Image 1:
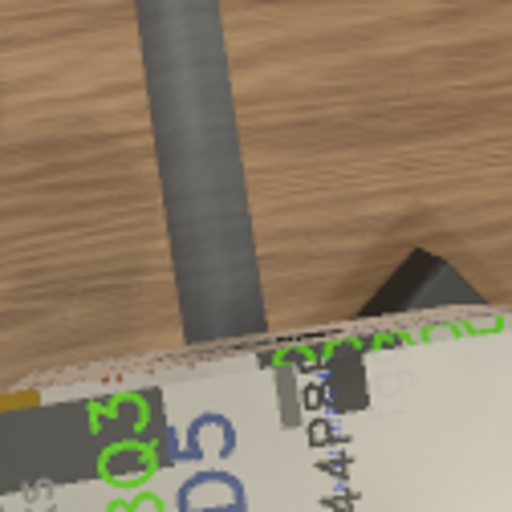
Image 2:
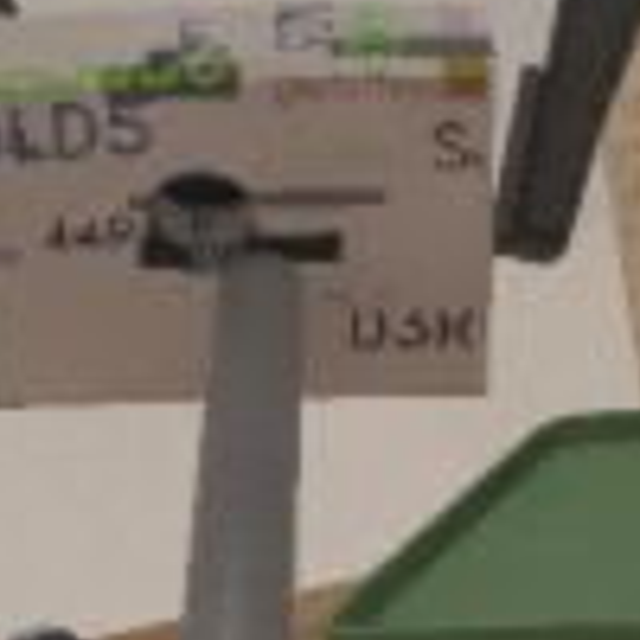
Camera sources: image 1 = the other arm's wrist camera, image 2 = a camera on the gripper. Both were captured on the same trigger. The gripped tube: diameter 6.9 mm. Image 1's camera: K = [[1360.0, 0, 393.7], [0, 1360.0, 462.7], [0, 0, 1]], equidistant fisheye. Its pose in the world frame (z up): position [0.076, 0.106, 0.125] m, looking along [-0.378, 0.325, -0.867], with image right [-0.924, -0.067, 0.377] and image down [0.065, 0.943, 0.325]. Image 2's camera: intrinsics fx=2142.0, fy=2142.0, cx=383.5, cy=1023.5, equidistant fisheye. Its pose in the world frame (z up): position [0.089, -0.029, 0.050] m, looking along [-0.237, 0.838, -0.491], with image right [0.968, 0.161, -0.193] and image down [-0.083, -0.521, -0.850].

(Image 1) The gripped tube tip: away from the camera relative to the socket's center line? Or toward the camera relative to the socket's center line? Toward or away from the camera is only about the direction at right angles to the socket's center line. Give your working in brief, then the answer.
Image 1: leading end at (226, 338), socket at (288, 339)
Image 2: leading end at (260, 291), socket at (200, 222)
Let g be the gap along the axis, d the offset away from image 1's camera, and s the offset to the right in image 1
s ≈ -4.8 mm
In image 1 it looks 0.8 mm out along the axis: 1.0 g + 0.05 d = 0.8
In image 2 it looks 4.7 mm out along the axis: 0.39 g + 0.91 d + 0.12 s = 4.7
Solving: g = 0.5 mm, d = 5.6 mm
Answer: Away
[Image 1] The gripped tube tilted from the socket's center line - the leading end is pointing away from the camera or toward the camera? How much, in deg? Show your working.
If it were straight, the gripped tube would be seen about 87° from end-on
It's seen about 90° from end-on
Its back end leans 90 - 87 = 3° away from the camera, so its leading end points toward the camera
Answer: 3° toward
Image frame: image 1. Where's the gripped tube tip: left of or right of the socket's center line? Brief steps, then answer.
Leading end at (226, 338), socket at (288, 339)
Gap along the axis ≈ 0.5 mm
Pushed straight in, it lands at (227, 345)
Its miss has a component of 60.6 px left
Scale that way ≈ 12.55 px/mm
Offset = 60.6 / 12.55 = 4.8 mm
Answer: Left
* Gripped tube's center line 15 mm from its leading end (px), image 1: (199, 158)
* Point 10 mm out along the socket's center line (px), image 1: (269, 211)
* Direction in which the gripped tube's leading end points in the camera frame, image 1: [0.15, 0.98, 0.11]
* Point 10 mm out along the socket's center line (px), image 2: (192, 274)
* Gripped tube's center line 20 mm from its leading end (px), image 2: (251, 419)
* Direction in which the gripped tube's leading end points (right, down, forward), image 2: [-0.02, -0.73, 0.69]
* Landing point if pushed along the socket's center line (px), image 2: (261, 288)
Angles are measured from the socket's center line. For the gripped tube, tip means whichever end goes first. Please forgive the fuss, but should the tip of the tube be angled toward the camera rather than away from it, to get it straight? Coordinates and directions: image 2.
No
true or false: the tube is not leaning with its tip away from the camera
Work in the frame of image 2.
true
